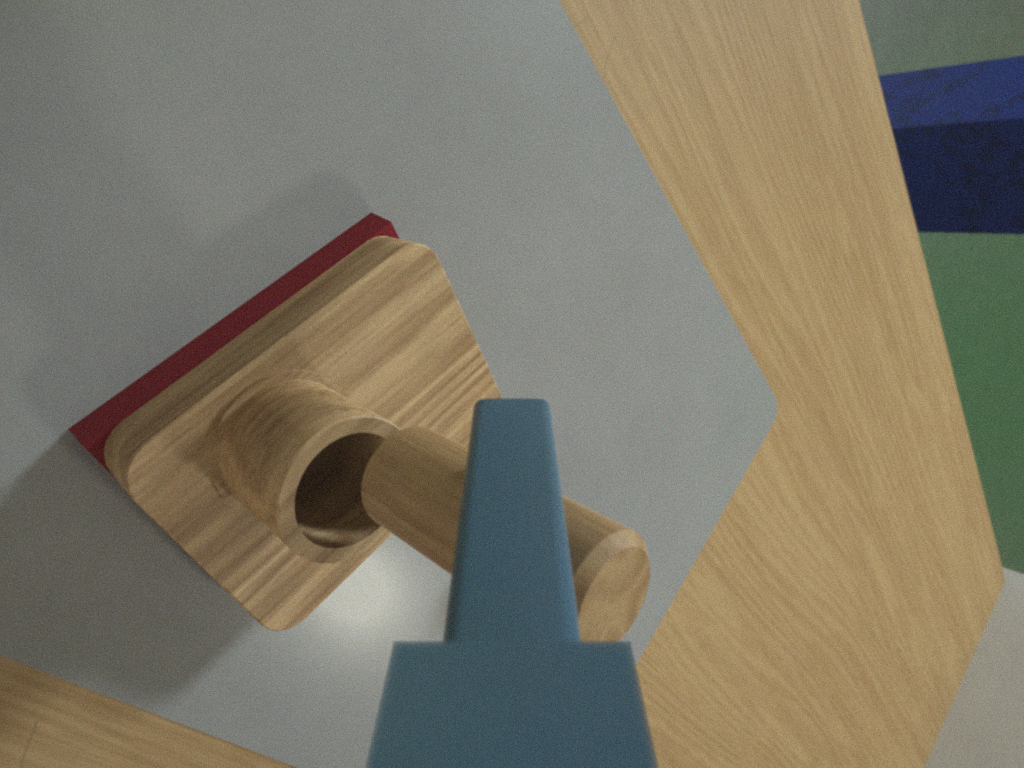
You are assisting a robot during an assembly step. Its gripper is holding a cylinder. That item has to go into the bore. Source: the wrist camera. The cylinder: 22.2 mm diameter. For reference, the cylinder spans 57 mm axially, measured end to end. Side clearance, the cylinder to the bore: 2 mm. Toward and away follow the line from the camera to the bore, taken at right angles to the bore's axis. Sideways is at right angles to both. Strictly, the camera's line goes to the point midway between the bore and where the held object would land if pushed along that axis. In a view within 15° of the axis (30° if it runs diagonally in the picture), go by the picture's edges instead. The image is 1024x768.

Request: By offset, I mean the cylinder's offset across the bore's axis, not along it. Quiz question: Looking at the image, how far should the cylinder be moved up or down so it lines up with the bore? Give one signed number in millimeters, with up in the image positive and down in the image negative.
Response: -9 mm

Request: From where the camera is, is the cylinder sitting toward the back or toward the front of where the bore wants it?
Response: back

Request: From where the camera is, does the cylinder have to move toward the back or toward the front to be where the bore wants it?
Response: front
